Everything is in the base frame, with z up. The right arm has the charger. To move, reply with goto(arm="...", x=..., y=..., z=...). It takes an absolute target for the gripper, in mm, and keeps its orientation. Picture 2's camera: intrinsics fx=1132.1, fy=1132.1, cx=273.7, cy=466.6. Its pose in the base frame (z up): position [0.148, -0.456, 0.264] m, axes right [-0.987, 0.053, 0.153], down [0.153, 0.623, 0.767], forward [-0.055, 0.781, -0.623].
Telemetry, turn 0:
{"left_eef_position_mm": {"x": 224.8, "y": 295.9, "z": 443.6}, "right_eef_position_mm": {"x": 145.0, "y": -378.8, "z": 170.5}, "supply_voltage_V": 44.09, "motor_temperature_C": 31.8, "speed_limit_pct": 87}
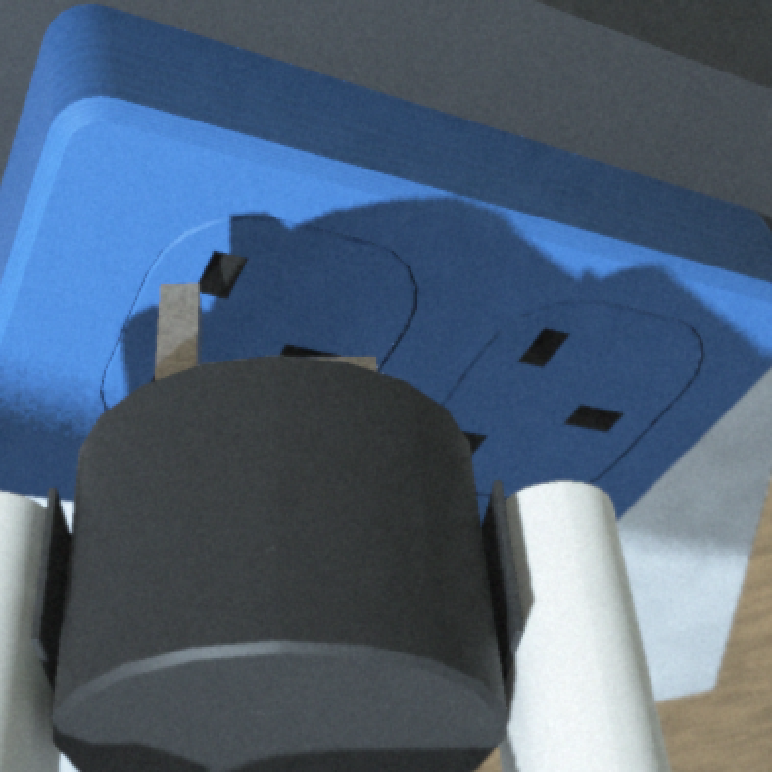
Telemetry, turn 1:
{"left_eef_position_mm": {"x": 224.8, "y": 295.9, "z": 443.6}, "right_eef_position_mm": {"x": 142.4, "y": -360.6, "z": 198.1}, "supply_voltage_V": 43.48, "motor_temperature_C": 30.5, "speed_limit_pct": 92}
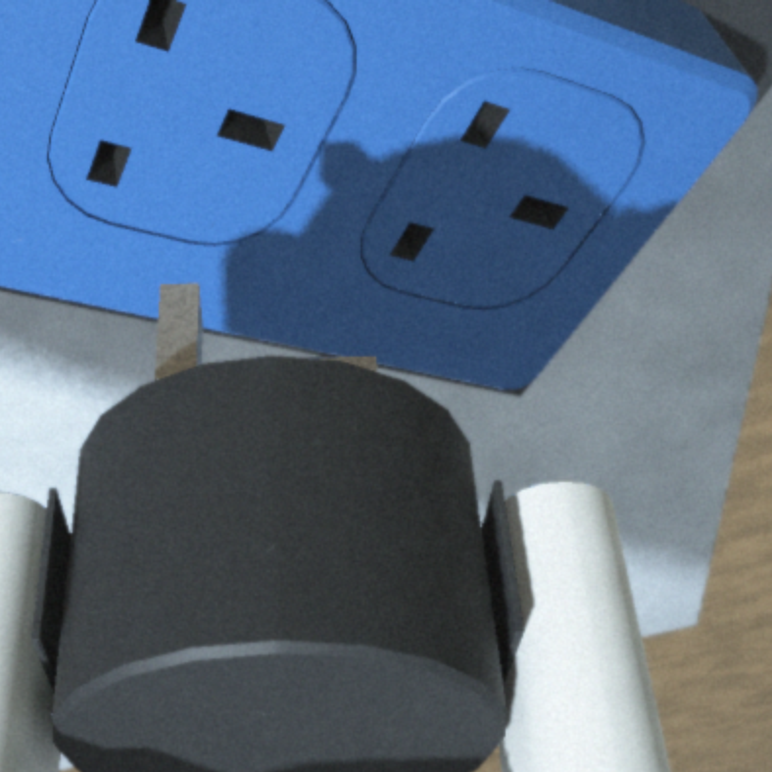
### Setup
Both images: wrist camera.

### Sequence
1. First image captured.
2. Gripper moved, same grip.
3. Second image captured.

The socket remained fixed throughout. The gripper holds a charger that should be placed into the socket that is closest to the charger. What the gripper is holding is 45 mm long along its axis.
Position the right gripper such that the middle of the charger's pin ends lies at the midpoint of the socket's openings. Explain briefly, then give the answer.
Now at {"x": 142.4, "y": -360.6, "z": 198.1}
Move by {"x": 2.9, "y": -3.6, "z": -44.7}
x: 142.4 + 2.9 = 145.3
y: -360.6 - 3.6 = -364.2
z: 198.1 - 44.7 = 153.4
Final answer: goto(arm="right", x=145.3, y=-364.2, z=153.4)
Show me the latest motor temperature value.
30.5 C
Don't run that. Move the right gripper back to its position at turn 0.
goto(arm="right", x=145.0, y=-378.8, z=170.5)
